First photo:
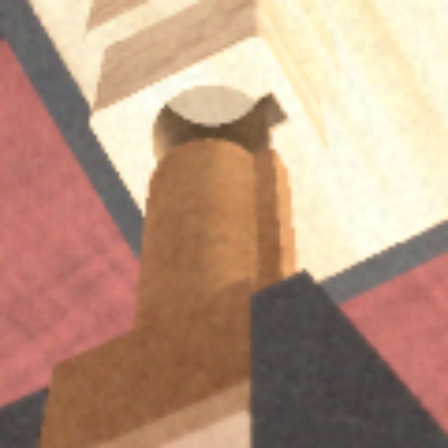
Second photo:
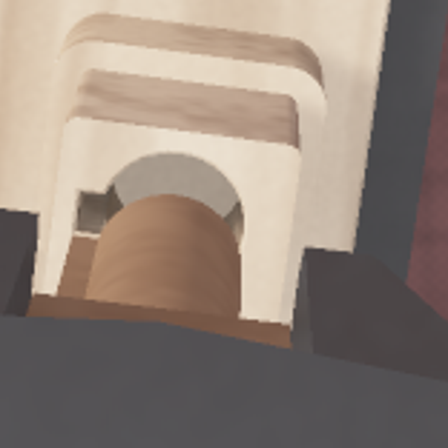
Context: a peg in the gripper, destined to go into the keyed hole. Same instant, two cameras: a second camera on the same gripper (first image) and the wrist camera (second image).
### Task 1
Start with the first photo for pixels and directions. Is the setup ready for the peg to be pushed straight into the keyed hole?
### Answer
Yes. It's lined up and straight, so slide it straight in.

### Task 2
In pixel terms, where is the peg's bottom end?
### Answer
[209, 195]

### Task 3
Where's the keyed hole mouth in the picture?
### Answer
[210, 140]

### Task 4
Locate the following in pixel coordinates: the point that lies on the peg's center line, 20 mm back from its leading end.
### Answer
[206, 314]

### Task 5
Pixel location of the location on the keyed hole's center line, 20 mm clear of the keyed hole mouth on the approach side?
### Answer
[208, 243]

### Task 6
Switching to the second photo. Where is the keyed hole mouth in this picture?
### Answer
[171, 224]

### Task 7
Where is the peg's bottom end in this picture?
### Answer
[167, 266]

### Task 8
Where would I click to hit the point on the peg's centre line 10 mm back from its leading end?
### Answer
[161, 310]

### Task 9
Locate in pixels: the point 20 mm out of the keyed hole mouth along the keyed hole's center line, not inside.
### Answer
[161, 306]

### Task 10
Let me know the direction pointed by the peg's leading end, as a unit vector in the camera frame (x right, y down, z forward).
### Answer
[-0.03, -0.21, 0.98]

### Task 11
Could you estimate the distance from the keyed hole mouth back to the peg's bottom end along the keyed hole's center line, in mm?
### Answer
11.0

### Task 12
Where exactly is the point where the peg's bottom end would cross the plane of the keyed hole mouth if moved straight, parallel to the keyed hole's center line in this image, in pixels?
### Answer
[173, 223]

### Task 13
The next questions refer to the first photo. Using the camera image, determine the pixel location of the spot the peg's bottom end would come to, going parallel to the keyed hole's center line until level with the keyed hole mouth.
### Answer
[210, 142]

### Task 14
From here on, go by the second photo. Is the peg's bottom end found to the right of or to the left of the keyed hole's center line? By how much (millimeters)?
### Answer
0.1 mm right
